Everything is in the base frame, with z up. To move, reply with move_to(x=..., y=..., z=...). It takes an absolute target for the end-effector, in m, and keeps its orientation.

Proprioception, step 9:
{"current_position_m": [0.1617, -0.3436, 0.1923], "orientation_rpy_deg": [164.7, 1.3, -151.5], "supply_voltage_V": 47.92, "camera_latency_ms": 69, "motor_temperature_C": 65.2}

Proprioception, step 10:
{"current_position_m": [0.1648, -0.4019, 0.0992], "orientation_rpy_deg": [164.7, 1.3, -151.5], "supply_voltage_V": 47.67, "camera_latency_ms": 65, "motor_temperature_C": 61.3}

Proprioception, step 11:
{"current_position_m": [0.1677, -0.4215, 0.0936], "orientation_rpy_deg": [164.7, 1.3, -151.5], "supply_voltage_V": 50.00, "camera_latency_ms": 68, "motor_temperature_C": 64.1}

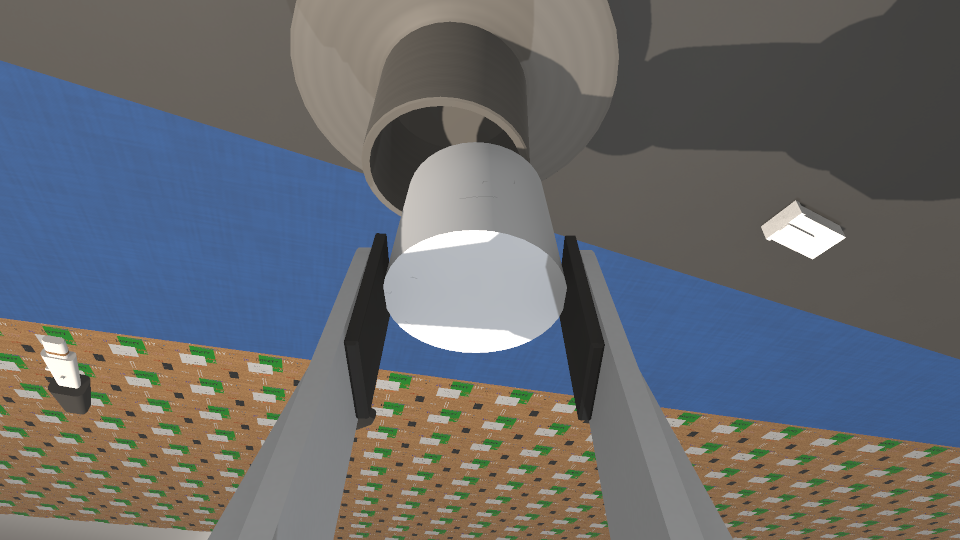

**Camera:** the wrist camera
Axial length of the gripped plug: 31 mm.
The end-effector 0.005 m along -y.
move_to(x=0.1677, y=-0.4265, z=0.0936)
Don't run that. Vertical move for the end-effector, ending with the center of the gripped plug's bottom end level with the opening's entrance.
move_to(x=0.1677, y=-0.4215, z=0.0922)
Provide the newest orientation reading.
[164.7, 1.3, -151.5]
